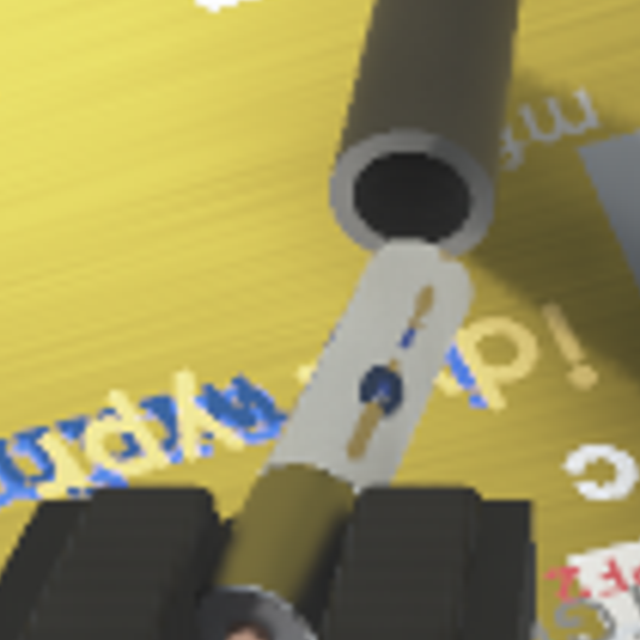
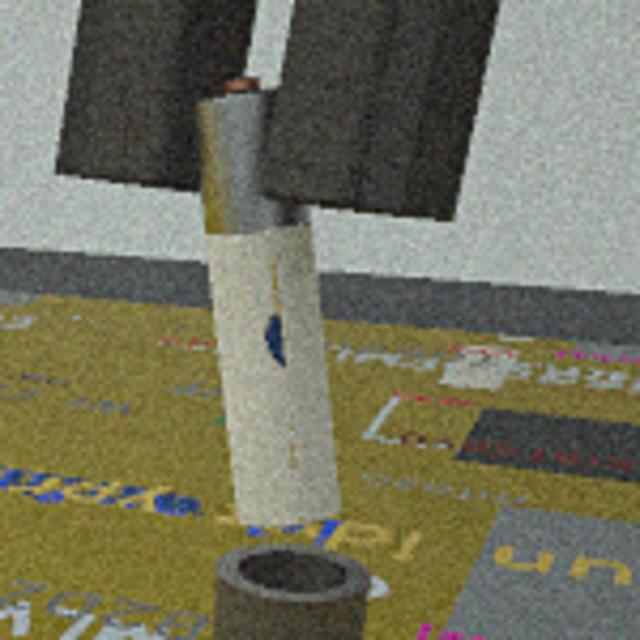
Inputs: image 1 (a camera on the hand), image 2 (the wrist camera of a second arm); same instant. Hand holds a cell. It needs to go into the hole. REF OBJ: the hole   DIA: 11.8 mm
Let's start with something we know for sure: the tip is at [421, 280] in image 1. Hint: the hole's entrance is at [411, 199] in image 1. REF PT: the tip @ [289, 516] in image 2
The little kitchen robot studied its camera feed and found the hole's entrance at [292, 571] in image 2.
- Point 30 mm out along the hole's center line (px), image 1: [373, 409]
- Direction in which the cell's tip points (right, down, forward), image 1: [0.20, -0.59, 0.78]
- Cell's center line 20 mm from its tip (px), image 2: [268, 329]
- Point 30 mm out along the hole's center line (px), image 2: [314, 302]
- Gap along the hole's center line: 7.9 mm
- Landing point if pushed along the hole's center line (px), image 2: [283, 584]
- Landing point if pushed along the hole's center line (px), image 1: [429, 230]
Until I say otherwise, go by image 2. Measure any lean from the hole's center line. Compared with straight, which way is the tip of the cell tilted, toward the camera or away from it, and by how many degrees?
Toward the camera, 5.6°
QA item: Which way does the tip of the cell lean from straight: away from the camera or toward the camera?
The tip leans 5.6° toward the camera.
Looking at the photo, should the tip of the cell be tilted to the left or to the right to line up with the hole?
To the left.
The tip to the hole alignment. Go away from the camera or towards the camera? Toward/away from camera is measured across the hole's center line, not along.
Away
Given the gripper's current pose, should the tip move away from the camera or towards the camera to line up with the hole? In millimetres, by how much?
4.1 mm away
